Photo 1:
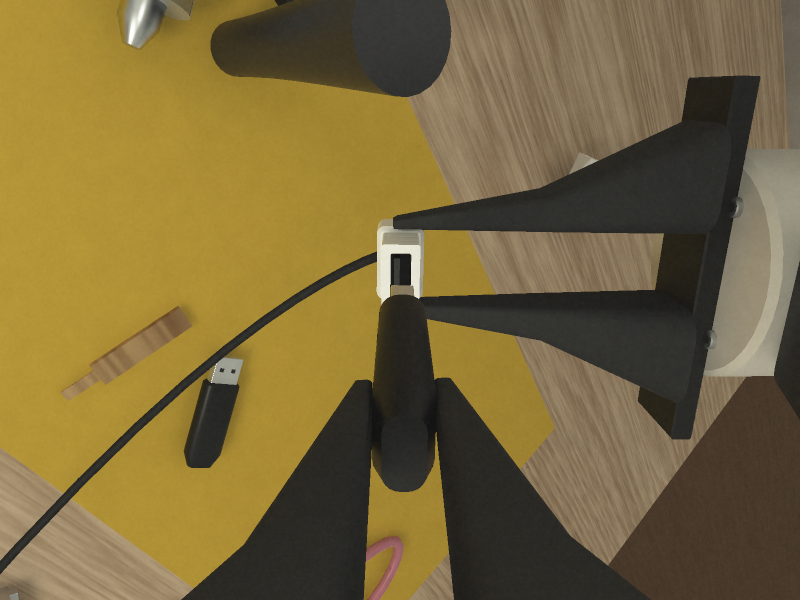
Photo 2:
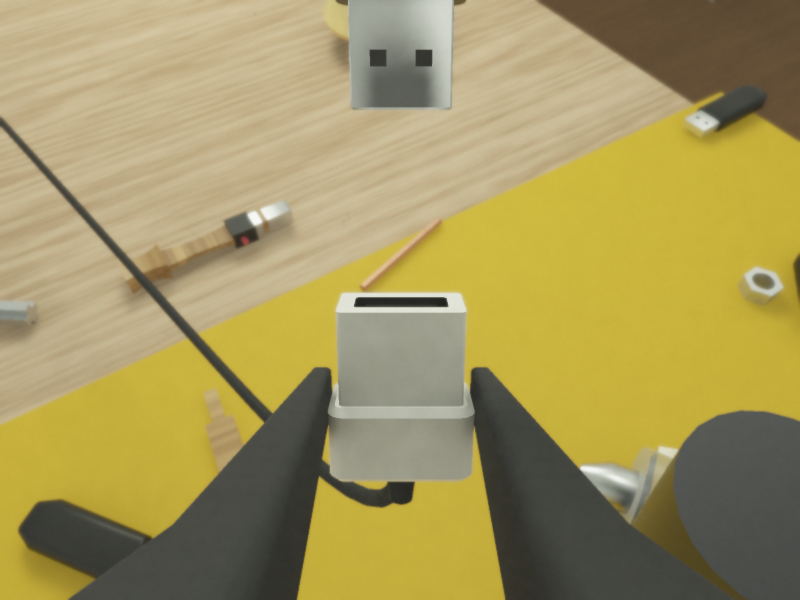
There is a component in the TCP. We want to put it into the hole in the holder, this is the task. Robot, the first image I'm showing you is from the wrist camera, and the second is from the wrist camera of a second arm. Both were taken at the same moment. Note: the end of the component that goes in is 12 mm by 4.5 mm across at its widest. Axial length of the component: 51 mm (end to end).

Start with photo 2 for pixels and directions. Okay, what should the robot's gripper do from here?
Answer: It's lined up and straight, so push it straight in.

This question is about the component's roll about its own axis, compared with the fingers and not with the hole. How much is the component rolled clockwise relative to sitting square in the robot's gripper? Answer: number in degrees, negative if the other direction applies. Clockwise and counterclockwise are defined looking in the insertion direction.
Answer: 2
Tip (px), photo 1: (401,313)
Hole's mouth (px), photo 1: (400,278)
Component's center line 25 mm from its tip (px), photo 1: (402,365)
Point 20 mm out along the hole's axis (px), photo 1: (401,306)
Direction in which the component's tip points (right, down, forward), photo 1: [-0.01, -0.33, 0.94]
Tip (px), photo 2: (401,110)
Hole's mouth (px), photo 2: (401,302)
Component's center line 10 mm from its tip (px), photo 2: (401,20)
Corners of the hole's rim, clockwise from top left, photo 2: (355,297), (446,297), (449,307), (353,307)
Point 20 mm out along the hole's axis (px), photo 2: (401,146)
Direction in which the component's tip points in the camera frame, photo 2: [0.00, 0.96, 0.29]
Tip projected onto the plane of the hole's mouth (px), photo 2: (401,302)
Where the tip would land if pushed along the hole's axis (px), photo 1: (400,279)
